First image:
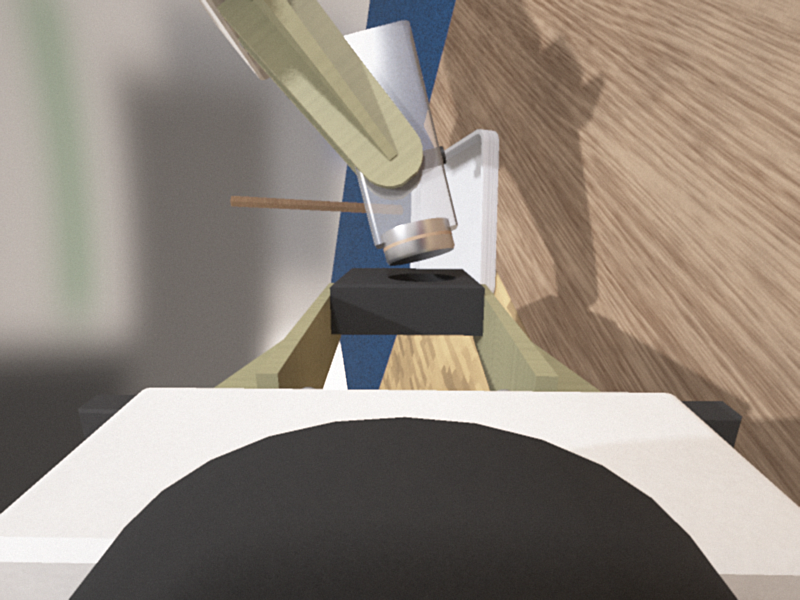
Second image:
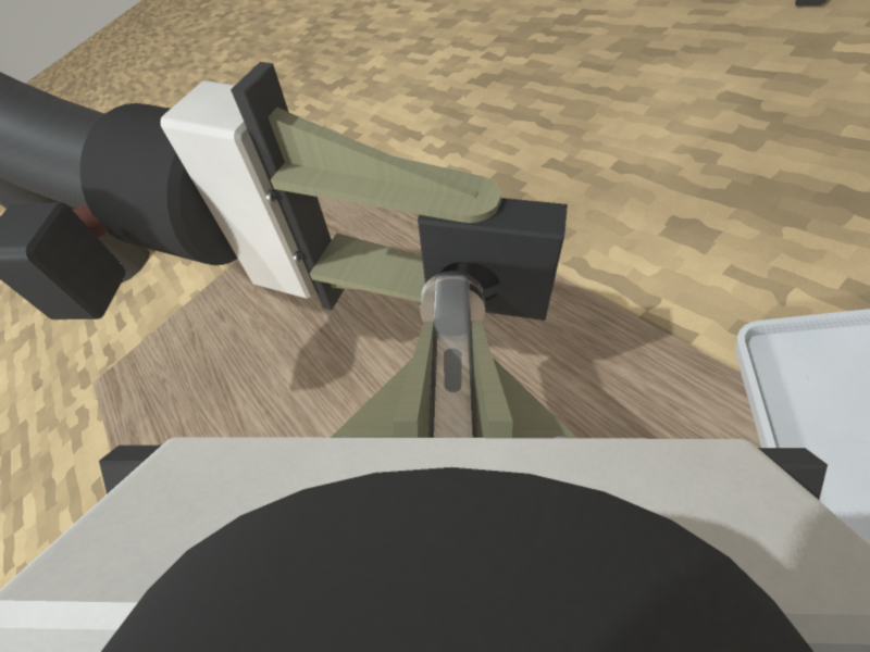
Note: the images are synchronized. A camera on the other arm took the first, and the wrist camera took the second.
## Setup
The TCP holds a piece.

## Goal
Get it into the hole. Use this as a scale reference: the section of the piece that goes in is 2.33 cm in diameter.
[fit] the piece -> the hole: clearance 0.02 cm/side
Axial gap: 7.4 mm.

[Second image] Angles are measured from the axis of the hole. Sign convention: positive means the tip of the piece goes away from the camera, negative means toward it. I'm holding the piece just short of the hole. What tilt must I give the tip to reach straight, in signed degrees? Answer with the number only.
-16.1

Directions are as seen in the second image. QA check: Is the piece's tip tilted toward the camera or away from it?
The tip is tilted 16.1° away from the camera.

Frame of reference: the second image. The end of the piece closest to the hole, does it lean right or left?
It leans left.

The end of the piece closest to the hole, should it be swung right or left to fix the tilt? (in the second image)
It should be swung right.
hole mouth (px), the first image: (422, 277)
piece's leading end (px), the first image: (421, 257)
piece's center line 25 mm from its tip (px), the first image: (403, 184)
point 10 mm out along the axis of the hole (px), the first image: (422, 248)
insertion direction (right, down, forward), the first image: [0.00, 0.98, 0.18]
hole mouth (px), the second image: (469, 283)
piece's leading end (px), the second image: (452, 295)
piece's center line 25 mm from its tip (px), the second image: (452, 341)
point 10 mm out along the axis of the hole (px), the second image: (464, 303)
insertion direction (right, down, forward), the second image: [0.21, -0.81, 0.54]
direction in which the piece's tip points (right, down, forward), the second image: [0.02, -0.66, 0.75]
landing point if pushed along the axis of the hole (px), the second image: (456, 280)
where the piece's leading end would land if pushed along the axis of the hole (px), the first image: (421, 279)

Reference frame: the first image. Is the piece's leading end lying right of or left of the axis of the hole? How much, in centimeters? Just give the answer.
0.0 cm

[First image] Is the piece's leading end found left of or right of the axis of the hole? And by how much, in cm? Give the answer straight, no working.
0.0 cm
